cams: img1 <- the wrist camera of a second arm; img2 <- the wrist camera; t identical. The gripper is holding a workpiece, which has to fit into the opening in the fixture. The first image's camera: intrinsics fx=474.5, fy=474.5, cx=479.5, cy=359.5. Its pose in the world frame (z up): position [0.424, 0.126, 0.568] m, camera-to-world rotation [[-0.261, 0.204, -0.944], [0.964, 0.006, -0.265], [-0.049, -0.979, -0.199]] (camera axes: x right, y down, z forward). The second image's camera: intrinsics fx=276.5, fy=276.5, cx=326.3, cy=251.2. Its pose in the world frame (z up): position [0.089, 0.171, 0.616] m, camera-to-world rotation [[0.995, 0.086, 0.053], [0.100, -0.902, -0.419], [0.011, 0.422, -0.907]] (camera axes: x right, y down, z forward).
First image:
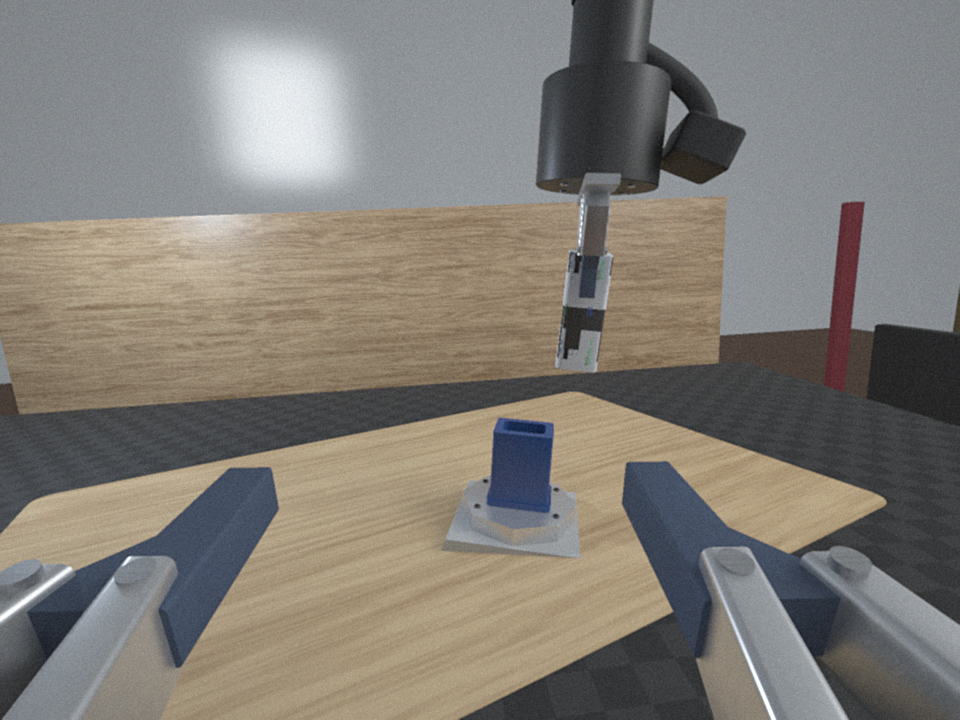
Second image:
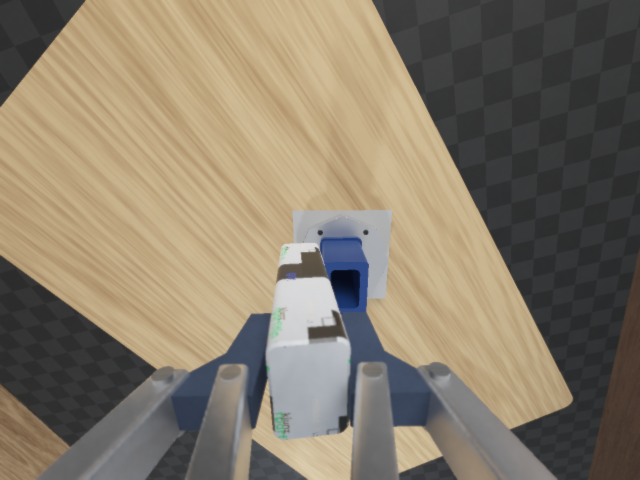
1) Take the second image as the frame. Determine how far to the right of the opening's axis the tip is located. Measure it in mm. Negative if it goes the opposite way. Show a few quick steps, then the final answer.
Tip at (300, 269), opening at (345, 289)
Gap along the axis ≈ 40.1 mm
Pushed straight in, it lands at (305, 245)
Its miss has a component of 38.4 px left
Scale that way ≈ 1.5 px/mm
Offset = 38.4 / 1.5 = 25.6 mm
Answer: -25.6

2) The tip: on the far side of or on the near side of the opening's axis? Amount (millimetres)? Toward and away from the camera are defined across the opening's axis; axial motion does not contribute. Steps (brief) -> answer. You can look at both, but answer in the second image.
The second image: tip at (300, 269), opening at (345, 289)
The first image: tip at (575, 366), opening at (524, 427)
Let g be the gap along the axis, d the offset away from the second image's camera, and s the offset to the right in the second image
s ≈ -25.7 mm
In the second image it looks -13.4 mm out along the axis: 0.46 g + 0.88 d + 0.13 s = -13.4
In the first image it looks 46.2 mm out along the axis: 0.94 g + 0.01 d - 0.34 s = 46.2
Solving: g = 40.2 mm, d = -32.4 mm
Answer: Near side, 32.4 mm

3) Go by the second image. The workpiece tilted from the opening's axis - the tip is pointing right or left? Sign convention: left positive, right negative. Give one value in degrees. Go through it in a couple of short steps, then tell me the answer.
Tip at (300, 269)
50 mm back along its center line: (304, 322)
If it were straight, that would be at (289, 327)
The difference has a component of 15.5 px right
At about 2.93 px/mm, that's 15.5 / 2.93 = 5.3 mm
Its back end leans asin(5.3 / 50) = 6° that way, so its tip points left
Answer: +6

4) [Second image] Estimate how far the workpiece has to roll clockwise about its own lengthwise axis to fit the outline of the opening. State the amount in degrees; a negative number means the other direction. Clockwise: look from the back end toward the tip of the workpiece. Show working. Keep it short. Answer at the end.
Across its tip, its midline runs from (283, 270) to (318, 268)
Matched to the opening, that would run from (283, 270) to (318, 268)
So it's rolled about 0°
Answer: 0
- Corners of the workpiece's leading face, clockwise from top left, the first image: (556, 361), (593, 365), (595, 373), (556, 368)
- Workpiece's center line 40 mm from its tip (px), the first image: (582, 312)
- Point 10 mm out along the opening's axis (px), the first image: (525, 413)
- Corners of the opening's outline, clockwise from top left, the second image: (330, 269), (360, 269), (358, 308), (330, 308)
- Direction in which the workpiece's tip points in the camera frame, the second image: [-0.12, -0.30, 0.95]
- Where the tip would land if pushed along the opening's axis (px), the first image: (570, 419)

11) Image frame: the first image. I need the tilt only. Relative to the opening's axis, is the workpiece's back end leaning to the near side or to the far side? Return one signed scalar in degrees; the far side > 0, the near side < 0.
-6

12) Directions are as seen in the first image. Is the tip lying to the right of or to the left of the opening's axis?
Right

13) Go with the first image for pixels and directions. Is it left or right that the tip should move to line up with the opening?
Left
